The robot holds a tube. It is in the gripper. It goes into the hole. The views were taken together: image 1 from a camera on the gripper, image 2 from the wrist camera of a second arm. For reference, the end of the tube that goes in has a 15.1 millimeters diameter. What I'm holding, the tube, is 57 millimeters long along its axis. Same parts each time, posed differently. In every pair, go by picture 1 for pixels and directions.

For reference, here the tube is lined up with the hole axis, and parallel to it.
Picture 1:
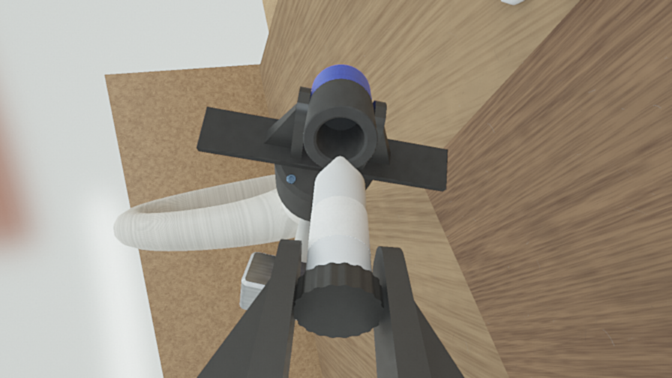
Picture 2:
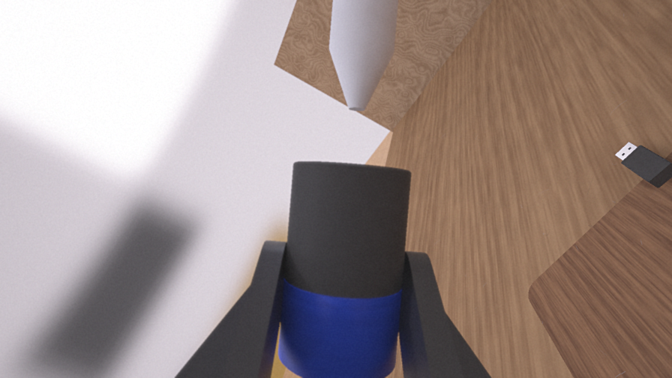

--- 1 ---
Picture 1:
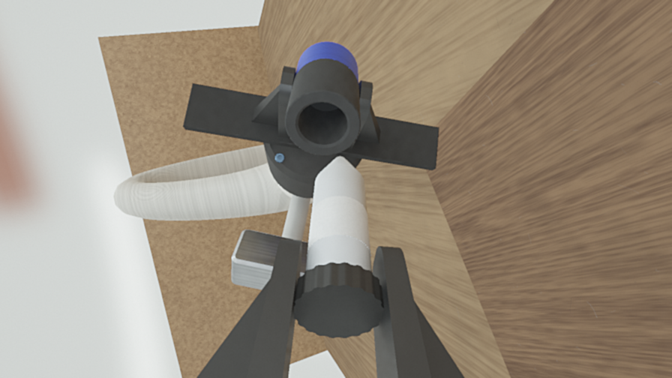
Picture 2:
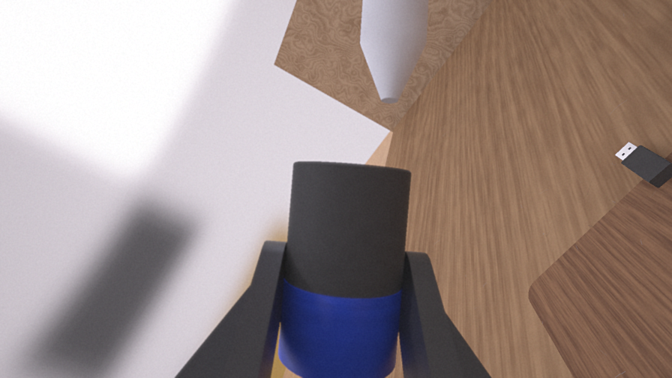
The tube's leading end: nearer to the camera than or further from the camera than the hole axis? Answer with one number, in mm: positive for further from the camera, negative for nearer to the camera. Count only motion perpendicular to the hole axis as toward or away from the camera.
3.4
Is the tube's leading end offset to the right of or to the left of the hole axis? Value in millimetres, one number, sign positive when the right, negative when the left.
6.8
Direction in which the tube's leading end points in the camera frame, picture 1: [0.02, -0.61, 0.80]

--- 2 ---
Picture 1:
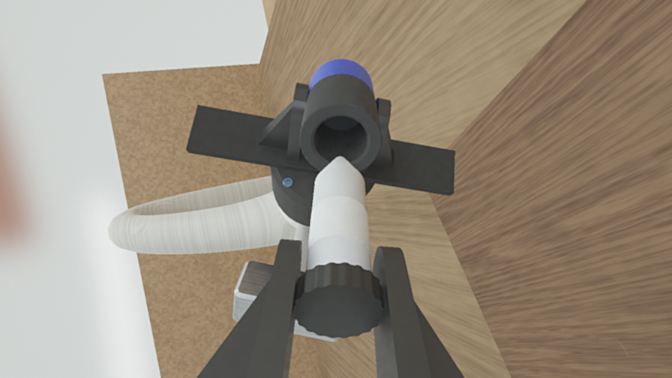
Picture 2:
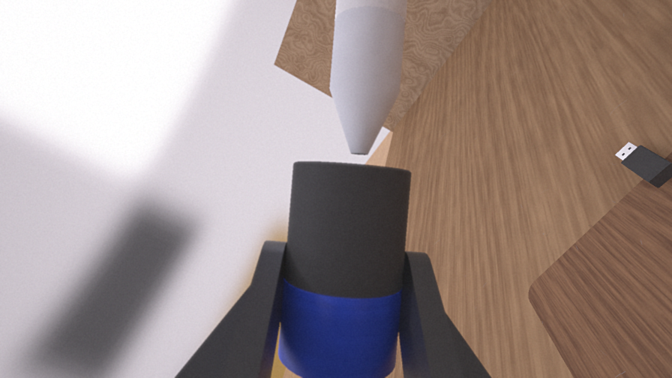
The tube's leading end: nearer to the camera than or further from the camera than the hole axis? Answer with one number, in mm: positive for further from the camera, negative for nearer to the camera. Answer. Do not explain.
5.7
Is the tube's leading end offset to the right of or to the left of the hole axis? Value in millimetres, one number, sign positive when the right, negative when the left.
-0.1
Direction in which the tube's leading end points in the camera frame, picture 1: [0.02, -0.61, 0.80]

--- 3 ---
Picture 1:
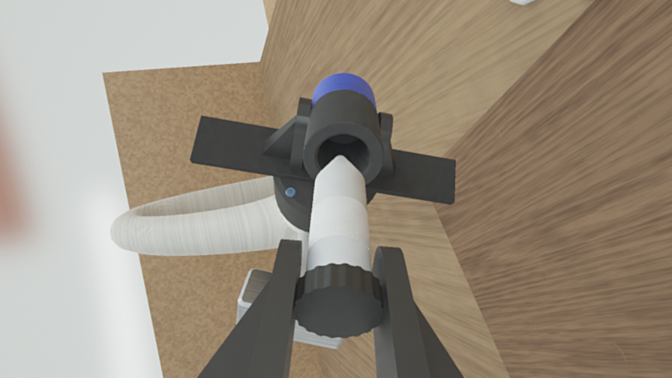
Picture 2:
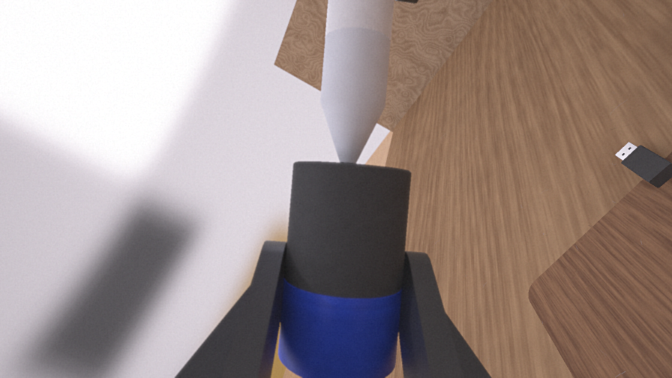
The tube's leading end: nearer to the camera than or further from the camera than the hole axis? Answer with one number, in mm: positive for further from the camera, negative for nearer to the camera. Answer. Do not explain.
-0.1
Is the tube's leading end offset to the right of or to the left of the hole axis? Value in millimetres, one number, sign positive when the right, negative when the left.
-1.1
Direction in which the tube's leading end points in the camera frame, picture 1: [0.02, -0.61, 0.79]

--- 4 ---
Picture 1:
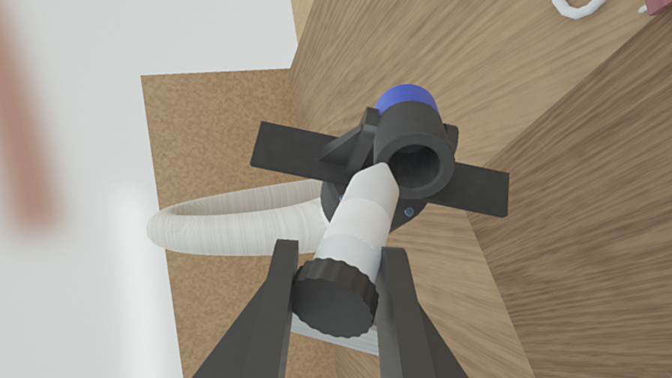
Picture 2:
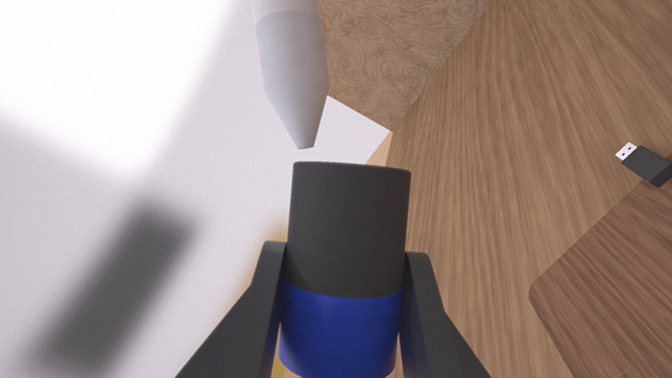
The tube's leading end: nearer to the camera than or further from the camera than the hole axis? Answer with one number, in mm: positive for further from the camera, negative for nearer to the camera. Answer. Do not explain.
-4.2
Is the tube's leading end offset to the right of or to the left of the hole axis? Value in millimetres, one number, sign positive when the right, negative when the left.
-10.3
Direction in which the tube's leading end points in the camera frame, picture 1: [0.30, -0.56, 0.77]

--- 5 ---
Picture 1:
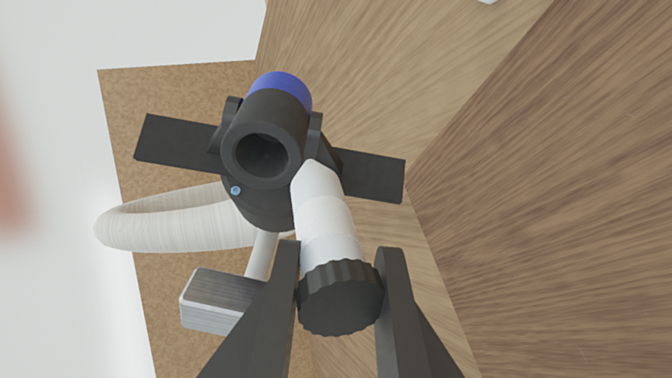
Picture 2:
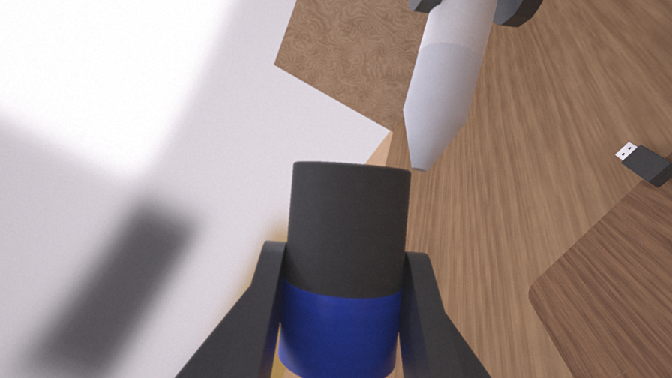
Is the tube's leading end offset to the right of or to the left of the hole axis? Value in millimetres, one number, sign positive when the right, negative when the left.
16.0
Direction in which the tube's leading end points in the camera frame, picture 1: [-0.18, -0.58, 0.80]
